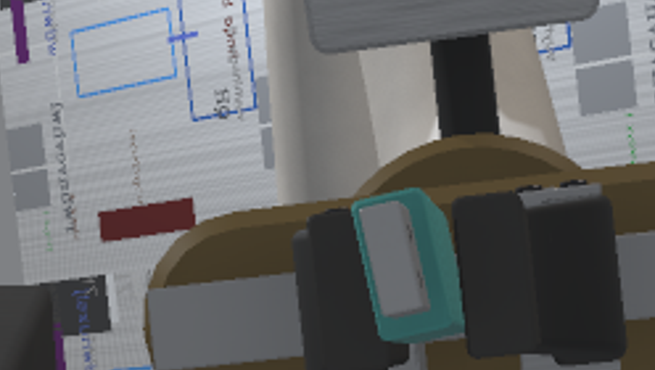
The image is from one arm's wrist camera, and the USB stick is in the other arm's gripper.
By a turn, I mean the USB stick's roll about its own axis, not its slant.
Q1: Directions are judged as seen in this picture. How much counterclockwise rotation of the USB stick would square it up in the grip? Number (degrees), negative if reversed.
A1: -6.4

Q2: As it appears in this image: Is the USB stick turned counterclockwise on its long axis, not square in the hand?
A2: yes

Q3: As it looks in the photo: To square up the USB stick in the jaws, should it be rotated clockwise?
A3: yes

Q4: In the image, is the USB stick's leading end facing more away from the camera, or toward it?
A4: toward

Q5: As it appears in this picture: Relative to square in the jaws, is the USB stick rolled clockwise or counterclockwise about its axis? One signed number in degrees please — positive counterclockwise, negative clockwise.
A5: +6.4
